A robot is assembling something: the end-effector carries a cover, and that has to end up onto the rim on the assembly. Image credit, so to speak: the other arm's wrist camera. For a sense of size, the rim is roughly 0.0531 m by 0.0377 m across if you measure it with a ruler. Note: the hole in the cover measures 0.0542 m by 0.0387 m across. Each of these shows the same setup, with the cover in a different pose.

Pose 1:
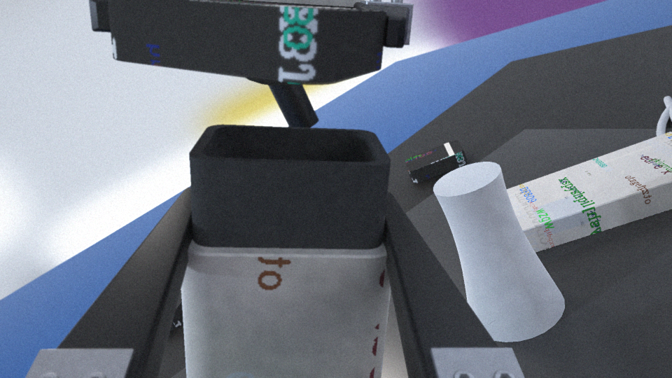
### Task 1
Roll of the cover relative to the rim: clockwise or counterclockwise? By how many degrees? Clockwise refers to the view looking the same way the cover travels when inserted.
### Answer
Clockwise, 28°
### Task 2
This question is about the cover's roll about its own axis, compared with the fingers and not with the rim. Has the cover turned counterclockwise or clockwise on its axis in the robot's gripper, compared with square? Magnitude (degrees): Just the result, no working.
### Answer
Clockwise, 28°
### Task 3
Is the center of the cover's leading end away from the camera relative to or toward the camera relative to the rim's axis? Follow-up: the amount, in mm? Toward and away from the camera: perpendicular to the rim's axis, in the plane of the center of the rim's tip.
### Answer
Toward, 13.1 mm
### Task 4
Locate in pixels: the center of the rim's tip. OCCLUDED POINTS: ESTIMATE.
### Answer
(292, 142)
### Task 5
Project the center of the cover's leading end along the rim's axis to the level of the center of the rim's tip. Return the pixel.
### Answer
(253, 155)

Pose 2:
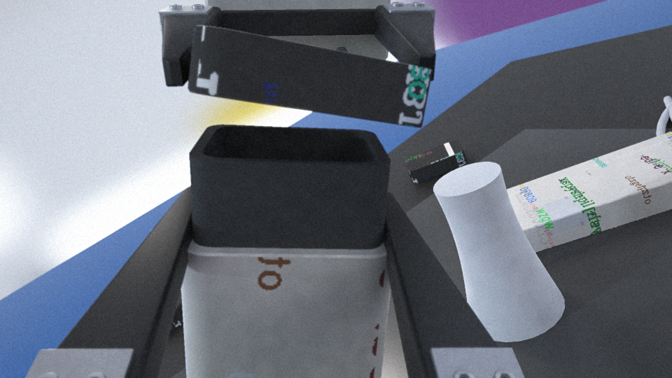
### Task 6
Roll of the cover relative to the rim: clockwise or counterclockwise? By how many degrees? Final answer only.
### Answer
Counterclockwise, 12°
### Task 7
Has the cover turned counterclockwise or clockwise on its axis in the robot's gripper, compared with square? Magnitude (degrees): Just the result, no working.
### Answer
Counterclockwise, 13°
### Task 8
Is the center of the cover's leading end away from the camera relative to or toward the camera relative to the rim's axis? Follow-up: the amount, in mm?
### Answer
Toward, 9.8 mm
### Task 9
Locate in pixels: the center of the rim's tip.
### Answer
(292, 142)
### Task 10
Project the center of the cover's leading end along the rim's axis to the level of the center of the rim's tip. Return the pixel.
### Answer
(298, 152)

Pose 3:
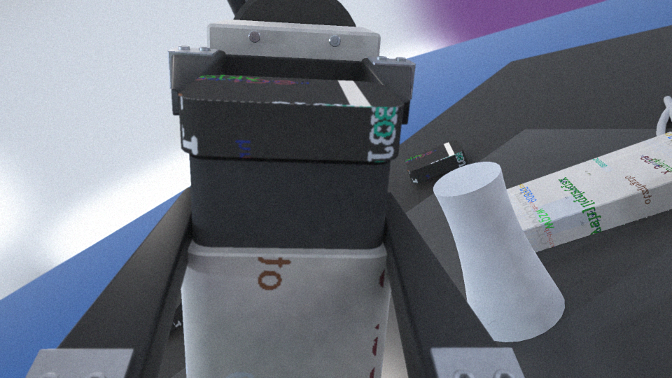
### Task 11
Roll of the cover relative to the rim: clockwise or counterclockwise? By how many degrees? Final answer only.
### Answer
0°
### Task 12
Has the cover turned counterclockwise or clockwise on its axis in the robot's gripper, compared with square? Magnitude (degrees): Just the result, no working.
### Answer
0°
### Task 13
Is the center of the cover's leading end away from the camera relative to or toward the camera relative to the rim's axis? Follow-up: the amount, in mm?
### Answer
0.0 mm
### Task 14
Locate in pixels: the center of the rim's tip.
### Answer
(292, 142)
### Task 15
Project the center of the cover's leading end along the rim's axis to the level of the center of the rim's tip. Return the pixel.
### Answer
(292, 142)

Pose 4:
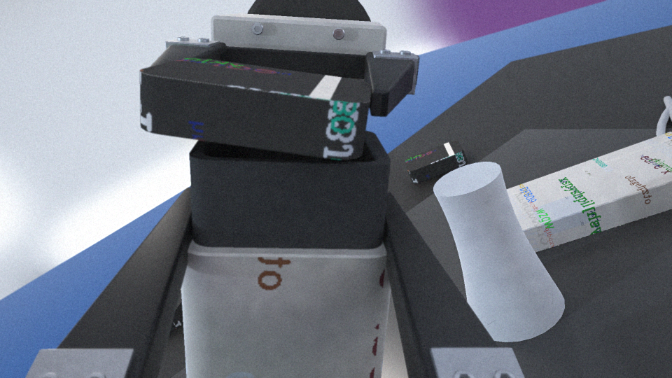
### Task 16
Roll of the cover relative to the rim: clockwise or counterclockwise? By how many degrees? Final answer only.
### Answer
Clockwise, 9°
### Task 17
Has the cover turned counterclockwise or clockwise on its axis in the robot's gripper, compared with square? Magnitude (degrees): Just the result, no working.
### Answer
Clockwise, 3°
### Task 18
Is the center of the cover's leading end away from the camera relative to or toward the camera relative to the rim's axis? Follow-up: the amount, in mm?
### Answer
Toward, 2.1 mm
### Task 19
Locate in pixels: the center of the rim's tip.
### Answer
(292, 142)
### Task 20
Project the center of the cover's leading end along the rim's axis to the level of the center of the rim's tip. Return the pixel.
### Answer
(263, 143)

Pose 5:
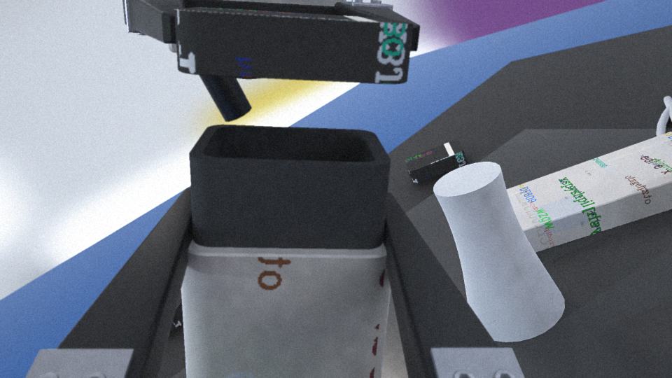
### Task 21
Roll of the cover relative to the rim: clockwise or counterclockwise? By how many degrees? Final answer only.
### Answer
0°
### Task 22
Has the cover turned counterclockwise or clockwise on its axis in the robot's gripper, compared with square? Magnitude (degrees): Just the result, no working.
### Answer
Clockwise, 11°
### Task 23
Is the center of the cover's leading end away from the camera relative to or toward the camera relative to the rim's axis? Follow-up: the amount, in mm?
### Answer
Toward, 0.1 mm
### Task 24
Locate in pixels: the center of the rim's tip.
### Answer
(292, 142)
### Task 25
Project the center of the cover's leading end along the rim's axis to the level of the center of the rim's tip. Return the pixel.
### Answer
(293, 142)

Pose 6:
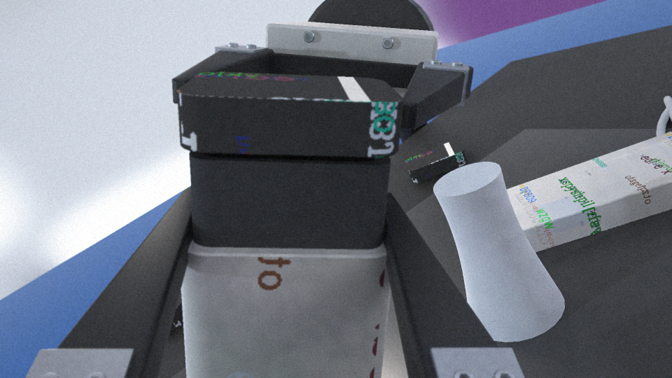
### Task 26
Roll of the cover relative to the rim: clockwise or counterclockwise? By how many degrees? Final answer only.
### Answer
0°
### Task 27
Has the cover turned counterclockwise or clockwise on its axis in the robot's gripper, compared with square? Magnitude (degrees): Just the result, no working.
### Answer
Counterclockwise, 16°
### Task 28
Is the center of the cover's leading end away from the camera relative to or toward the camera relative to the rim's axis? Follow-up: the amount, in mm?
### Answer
Toward, 0.2 mm
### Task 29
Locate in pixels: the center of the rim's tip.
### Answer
(292, 142)
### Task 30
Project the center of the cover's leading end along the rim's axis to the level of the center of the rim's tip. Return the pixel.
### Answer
(291, 142)

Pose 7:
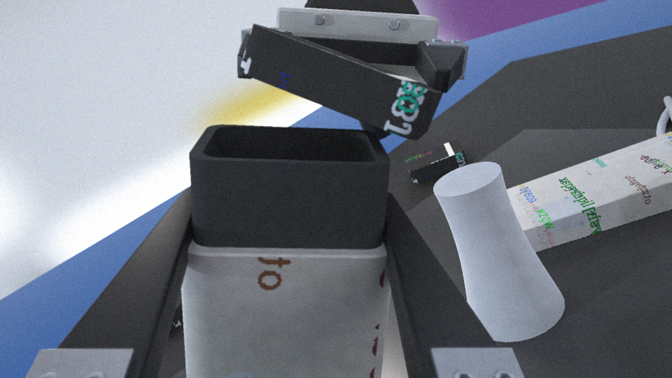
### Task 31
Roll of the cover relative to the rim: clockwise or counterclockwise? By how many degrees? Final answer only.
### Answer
Clockwise, 22°
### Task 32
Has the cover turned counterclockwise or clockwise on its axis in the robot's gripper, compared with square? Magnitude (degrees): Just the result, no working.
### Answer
Clockwise, 12°
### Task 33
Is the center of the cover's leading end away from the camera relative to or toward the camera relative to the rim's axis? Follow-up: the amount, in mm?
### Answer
Away, 16.1 mm
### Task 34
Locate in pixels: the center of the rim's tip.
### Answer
(292, 142)
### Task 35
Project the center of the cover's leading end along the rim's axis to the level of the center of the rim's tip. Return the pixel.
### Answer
(337, 131)
